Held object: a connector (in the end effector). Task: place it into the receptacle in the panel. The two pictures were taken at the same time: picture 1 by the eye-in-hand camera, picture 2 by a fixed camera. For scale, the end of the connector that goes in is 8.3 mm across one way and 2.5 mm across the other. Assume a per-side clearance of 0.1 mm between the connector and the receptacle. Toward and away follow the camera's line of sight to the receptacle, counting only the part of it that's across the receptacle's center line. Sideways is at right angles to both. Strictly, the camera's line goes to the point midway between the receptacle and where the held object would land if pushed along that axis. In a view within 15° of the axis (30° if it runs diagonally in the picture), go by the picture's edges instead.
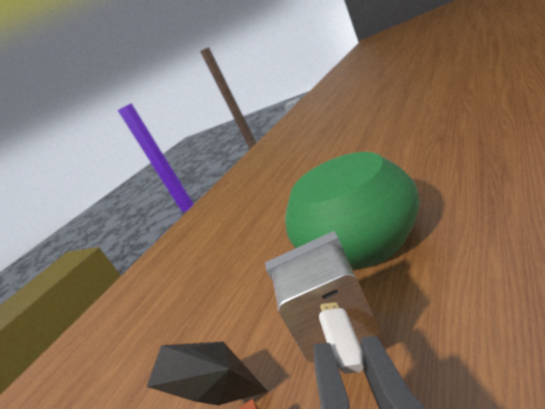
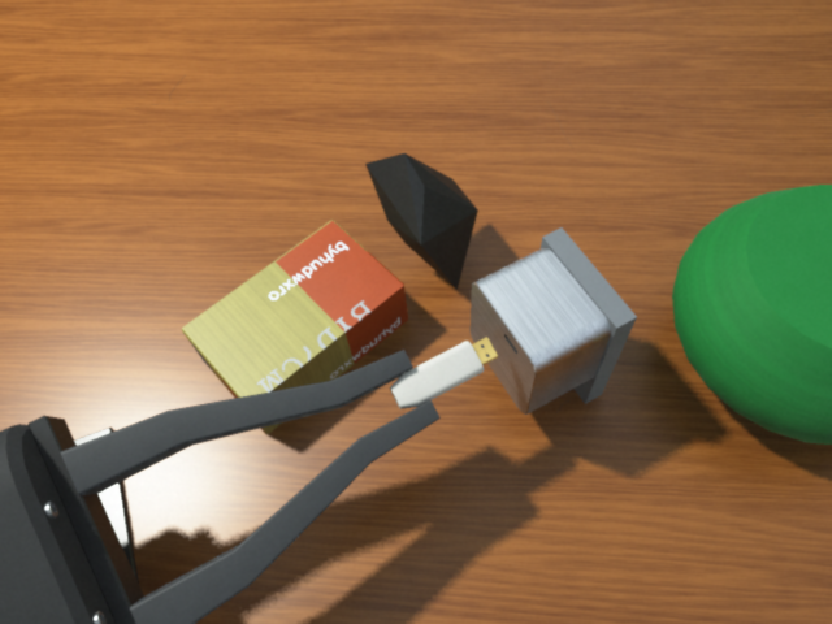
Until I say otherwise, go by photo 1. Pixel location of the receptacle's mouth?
(330,294)
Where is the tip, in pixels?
(328,305)
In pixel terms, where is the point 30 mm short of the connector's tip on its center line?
(346,351)
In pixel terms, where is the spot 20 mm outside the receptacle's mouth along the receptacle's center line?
(340,321)
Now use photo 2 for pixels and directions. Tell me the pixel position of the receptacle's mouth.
(510,344)
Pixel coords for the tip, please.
(492,347)
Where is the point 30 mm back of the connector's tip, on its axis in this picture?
(417,386)
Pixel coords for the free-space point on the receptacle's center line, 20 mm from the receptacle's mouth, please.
(461,370)
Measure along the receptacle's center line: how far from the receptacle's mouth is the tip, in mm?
6.0 mm
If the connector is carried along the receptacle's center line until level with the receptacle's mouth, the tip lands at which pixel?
(507,339)
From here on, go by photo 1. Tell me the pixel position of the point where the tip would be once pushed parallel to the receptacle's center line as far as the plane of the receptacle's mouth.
(325,297)
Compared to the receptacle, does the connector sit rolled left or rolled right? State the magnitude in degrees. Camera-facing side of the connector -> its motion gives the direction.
Right, 20 deg
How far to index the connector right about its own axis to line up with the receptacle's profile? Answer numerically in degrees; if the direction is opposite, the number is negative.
-20
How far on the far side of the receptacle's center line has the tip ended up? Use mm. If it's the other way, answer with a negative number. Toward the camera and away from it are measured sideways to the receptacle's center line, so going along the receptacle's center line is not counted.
0.8
